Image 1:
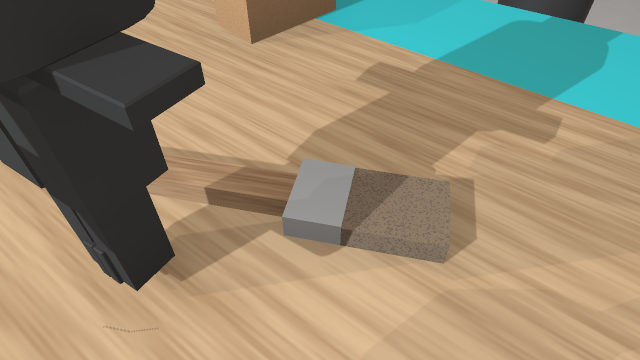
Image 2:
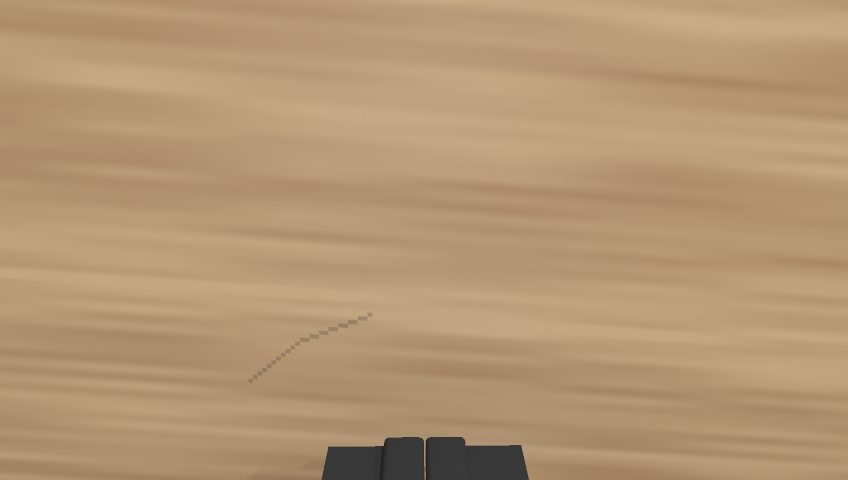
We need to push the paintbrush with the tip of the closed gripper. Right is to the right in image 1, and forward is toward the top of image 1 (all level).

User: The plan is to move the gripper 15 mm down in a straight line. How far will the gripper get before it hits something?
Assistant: About 10 mm
